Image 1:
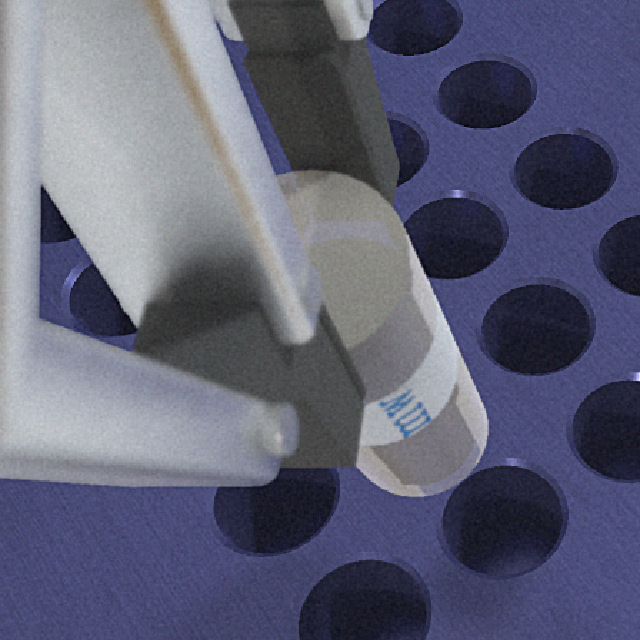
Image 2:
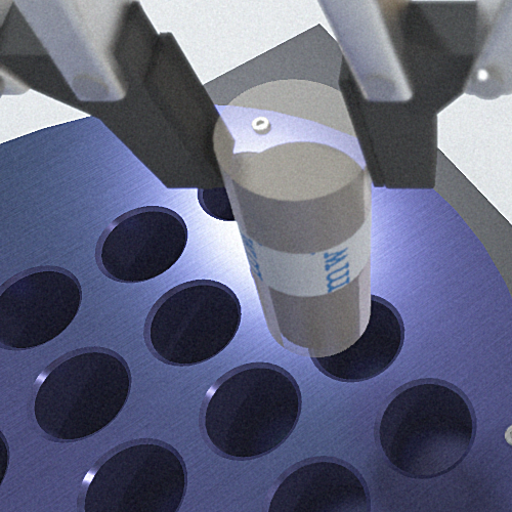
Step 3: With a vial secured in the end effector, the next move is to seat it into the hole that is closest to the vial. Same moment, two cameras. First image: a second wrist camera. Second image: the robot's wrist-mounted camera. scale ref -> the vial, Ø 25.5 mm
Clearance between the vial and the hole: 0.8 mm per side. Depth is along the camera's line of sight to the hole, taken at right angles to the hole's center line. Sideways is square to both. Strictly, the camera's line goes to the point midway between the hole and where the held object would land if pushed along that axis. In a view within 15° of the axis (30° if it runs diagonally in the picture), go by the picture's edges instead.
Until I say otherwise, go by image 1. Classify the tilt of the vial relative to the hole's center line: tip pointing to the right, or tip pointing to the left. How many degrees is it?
4° right
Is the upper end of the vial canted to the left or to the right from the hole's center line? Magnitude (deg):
4° left
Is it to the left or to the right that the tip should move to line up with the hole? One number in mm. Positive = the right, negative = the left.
10.1
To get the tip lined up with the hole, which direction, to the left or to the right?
right
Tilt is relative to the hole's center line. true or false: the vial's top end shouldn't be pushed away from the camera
false
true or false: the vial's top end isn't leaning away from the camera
true
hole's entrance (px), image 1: [501, 516]
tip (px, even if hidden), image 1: [420, 432]
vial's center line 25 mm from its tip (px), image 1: [390, 388]
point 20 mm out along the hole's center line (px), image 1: [491, 478]
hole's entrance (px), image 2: [356, 336]
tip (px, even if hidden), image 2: [318, 311]
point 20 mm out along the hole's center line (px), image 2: [341, 308]
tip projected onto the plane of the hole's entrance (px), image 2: [353, 369]
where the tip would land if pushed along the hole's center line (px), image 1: [453, 517]
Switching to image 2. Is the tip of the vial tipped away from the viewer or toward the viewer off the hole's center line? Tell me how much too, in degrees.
6° away
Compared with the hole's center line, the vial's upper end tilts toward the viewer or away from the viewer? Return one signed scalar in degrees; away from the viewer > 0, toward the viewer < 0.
-6
